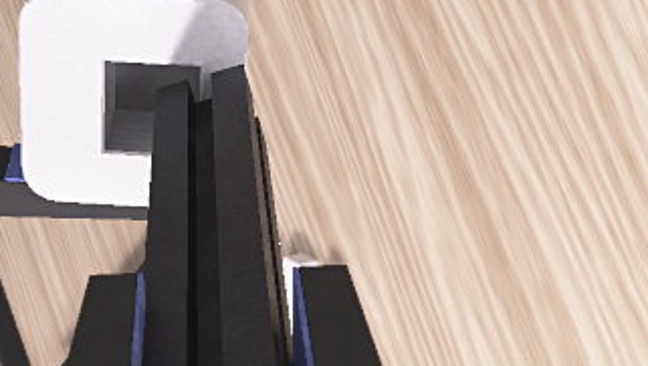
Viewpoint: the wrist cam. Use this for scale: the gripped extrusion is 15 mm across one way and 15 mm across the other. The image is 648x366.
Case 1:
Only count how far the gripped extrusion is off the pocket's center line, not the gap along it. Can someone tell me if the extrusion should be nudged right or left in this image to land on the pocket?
It should be nudged left.
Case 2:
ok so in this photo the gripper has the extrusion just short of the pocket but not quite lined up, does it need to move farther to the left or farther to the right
farther to the left
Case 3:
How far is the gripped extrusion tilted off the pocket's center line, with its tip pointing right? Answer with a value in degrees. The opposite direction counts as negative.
-2
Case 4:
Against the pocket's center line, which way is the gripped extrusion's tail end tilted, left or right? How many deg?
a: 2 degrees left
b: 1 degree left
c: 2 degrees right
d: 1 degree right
c
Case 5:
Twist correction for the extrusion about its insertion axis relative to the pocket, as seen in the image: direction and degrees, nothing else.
clockwise 19°
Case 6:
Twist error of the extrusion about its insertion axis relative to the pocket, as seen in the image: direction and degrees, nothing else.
counterclockwise 19°
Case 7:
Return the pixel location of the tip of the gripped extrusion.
(212,117)
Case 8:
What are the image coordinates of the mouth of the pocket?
(151,110)
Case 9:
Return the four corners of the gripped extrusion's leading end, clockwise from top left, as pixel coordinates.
(156,88), (243,63), (266,145), (182,168)
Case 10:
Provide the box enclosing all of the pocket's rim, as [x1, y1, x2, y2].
[103, 61, 200, 156]
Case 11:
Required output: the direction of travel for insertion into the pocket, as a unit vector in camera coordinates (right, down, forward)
[0.03, -0.51, 0.86]
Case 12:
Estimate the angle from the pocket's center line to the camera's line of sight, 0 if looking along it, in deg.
21 degrees
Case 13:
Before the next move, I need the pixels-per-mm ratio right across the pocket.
5.9
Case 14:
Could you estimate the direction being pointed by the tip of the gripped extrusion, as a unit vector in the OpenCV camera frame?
[-0.01, -0.51, 0.86]
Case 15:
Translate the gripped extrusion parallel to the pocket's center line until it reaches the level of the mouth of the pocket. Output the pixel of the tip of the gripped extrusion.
(212,115)
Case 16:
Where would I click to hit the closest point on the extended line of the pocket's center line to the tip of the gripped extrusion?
(150,112)
